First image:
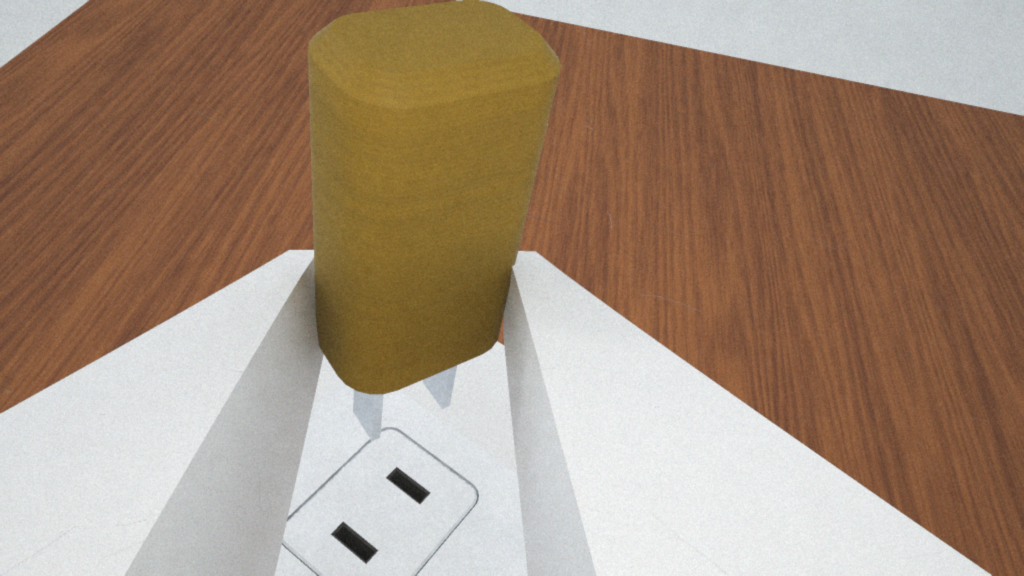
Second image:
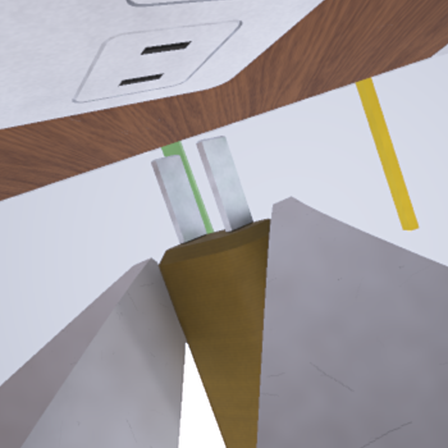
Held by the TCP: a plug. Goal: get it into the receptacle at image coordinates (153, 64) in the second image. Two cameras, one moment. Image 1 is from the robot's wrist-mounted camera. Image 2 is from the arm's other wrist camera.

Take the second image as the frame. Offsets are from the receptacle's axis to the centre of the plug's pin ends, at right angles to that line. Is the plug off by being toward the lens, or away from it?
Away from the lens, 11.9 mm.

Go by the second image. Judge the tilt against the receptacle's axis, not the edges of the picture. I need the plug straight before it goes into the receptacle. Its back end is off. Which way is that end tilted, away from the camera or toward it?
Away from the camera.

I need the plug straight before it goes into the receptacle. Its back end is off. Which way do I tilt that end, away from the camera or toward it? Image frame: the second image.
Toward the camera.
